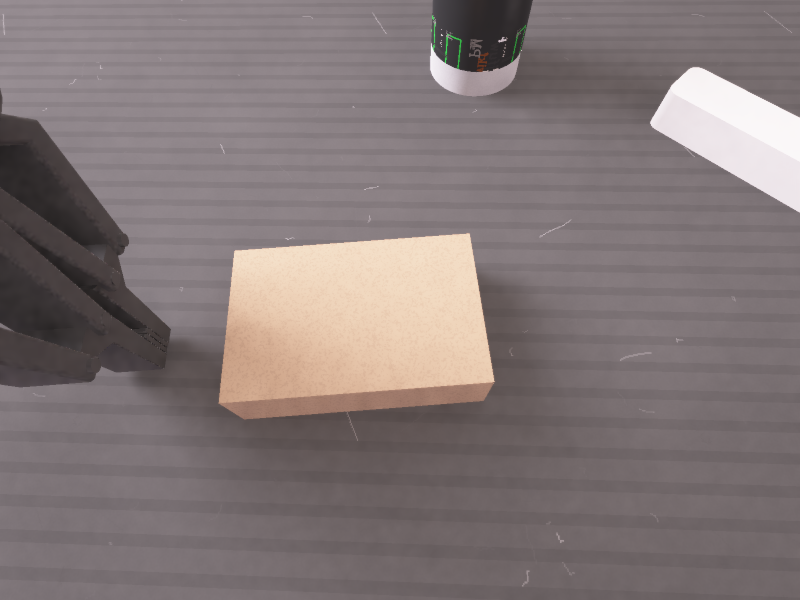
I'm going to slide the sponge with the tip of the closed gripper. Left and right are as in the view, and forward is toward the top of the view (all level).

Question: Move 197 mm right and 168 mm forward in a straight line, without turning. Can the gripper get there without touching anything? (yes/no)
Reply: no
